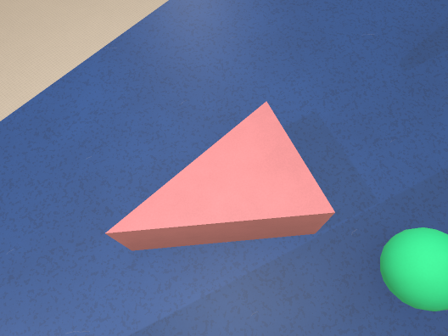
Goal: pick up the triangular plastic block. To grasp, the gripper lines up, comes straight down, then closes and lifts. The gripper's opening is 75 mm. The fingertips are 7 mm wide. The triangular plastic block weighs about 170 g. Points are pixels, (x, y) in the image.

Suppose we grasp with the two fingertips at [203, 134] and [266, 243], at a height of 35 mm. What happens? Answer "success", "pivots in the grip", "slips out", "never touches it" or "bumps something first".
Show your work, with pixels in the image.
Way in: clear.
The fingers overlap it by 8 mm from their tips.
Width at the pads: 51 mm
Once gripped, the pads press on it about 20° from head-on.
Weight: about 170 g
Center of mass: [237, 192], 3 mm horizontally from the middle of where it's gripped
The pads can hold that.
Answer: success
